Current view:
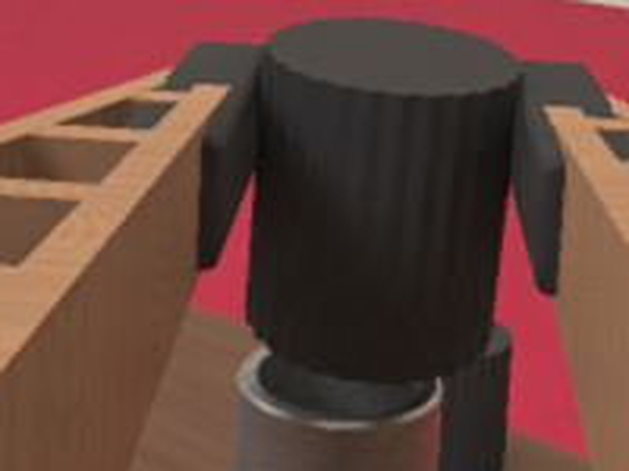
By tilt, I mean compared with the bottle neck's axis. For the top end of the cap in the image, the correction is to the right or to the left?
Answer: left

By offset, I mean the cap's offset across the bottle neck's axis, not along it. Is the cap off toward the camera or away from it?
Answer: away

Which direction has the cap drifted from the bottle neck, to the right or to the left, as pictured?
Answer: It has drifted to the right.

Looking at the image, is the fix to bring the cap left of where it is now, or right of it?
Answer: The fix is to bring it left.

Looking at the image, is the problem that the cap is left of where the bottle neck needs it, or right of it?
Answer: It's right of it.

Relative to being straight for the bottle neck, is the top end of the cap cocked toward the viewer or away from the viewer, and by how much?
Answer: Toward the viewer, 5.3°
